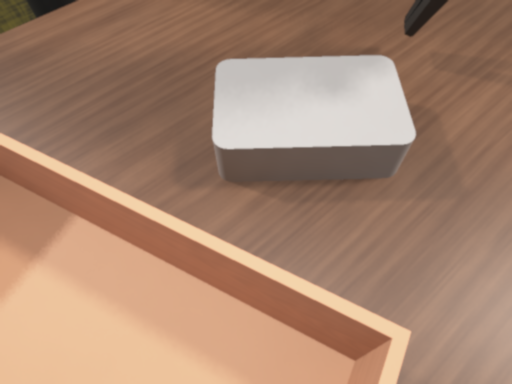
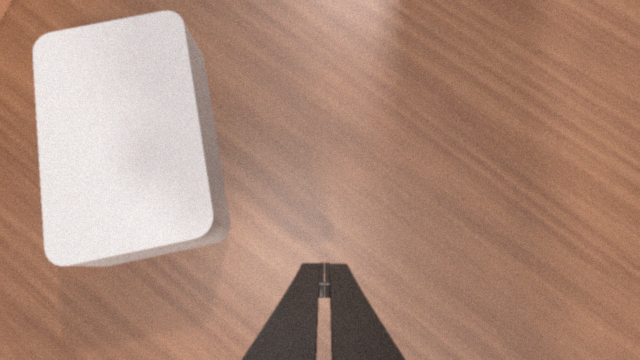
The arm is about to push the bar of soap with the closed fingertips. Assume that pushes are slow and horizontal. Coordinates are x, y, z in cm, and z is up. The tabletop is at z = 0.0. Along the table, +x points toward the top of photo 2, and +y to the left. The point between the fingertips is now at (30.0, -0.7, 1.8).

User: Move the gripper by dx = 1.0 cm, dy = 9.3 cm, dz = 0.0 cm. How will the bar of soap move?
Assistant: It slides, and turns clockwise by about 15° (seen from above).

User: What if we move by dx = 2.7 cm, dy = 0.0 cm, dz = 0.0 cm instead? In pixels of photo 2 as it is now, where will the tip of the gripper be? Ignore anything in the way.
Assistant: (324, 195)
